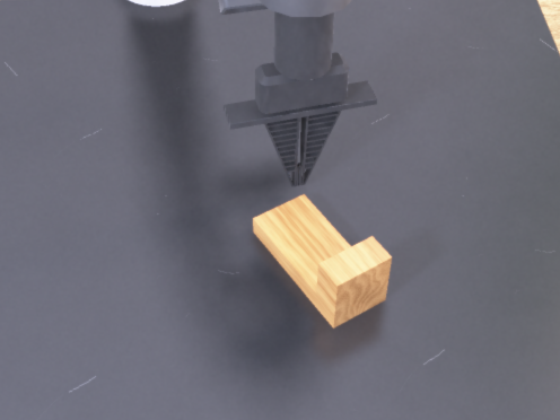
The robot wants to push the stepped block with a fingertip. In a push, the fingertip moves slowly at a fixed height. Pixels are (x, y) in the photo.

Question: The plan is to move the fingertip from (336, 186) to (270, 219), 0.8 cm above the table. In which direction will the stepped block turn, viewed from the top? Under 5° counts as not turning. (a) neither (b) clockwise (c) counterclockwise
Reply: c

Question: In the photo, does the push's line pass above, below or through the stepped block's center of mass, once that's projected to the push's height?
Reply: Above it

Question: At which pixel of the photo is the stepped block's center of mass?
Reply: (329, 263)

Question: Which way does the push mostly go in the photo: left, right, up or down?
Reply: left
